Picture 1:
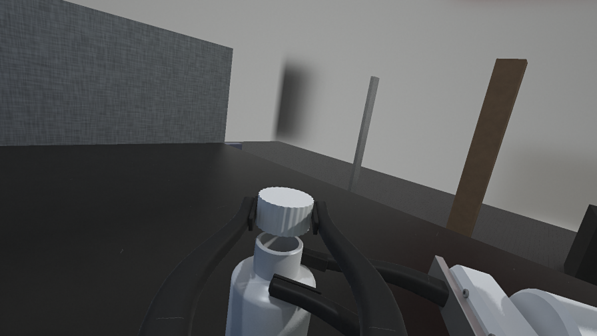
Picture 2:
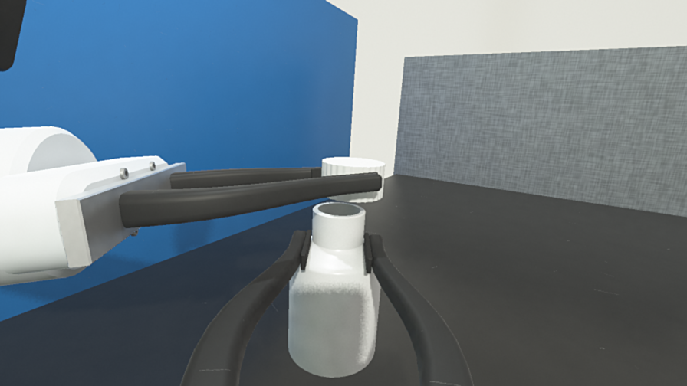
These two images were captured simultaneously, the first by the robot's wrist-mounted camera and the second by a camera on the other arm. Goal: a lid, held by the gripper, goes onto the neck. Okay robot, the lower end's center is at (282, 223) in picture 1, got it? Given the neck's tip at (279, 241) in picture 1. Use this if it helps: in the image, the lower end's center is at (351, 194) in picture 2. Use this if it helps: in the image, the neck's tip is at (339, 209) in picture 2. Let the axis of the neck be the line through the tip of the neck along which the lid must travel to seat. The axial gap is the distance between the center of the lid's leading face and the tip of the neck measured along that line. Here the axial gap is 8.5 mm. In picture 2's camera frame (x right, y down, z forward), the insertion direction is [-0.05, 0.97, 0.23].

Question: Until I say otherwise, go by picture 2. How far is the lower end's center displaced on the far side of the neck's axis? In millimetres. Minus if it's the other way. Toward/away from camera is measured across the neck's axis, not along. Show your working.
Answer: Picture 2: lower end at (351, 194), neck at (339, 209)
Picture 1: lower end at (282, 223), neck at (279, 241)
Let g be the gap along the axis, d the offset away from picture 2's camera, and s the offset to the right in picture 2
s ≈ 6.1 mm
In picture 2 it looks 8.5 mm out along the axis: 0.96 g + 0.29 d - 0.01 s = 8.5
In picture 1 it looks 0.0 mm across the axis (right is positive): -0.97 d + 0.22 s = 0.0
Solving: g = 8.5 mm, d = 1.4 mm
Answer: 1.4
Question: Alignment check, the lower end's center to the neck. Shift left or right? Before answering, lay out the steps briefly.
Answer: Lower end at (351, 194), neck at (339, 209)
Gap along the axis ≈ 8.5 mm
Pushed straight on, it lands at (350, 209)
Its miss has a component of 11.3 px right
Scale that way ≈ 1.84 px/mm
Offset = 11.3 / 1.84 = 6.1 mm
Answer: left
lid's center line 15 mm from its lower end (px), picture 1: (285, 200)
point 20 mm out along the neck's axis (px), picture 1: (284, 209)
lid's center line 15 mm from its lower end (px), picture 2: (353, 166)
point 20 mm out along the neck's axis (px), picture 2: (341, 172)
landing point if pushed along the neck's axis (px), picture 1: (280, 236)
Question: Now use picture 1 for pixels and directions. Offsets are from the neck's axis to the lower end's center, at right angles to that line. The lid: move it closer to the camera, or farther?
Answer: Closer
